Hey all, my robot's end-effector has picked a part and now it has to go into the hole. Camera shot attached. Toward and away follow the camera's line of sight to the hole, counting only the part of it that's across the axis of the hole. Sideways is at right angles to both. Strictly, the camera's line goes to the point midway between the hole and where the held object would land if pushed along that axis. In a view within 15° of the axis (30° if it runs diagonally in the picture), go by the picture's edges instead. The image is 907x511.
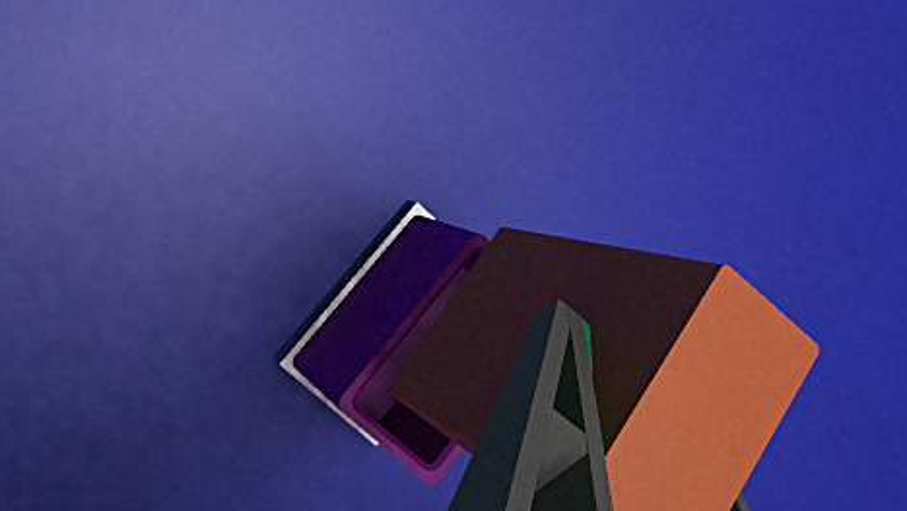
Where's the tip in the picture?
(485, 337)
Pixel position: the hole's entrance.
(456, 358)
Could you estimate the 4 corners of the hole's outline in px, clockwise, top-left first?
(479, 249), (550, 316), (432, 468), (354, 402)
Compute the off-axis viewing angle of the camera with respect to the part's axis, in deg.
25 deg
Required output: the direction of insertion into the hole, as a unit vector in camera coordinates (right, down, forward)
[-0.42, 0.02, 0.91]
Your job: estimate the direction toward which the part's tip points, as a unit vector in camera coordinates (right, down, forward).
[-0.44, 0.06, 0.89]
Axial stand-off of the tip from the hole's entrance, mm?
13.2 mm
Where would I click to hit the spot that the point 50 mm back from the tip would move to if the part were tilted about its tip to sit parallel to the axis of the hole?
(616, 405)
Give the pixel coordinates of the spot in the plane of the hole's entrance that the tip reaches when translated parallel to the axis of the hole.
(459, 324)
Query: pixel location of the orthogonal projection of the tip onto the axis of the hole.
(482, 373)
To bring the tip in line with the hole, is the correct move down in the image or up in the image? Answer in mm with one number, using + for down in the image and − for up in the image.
5.8
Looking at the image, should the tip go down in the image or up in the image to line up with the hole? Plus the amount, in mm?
down, 5.8 mm
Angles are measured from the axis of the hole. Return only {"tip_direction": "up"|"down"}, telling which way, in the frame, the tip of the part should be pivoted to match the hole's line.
{"tip_direction": "up"}
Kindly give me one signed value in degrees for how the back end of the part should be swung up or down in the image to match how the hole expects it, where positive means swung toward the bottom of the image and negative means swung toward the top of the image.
+3°
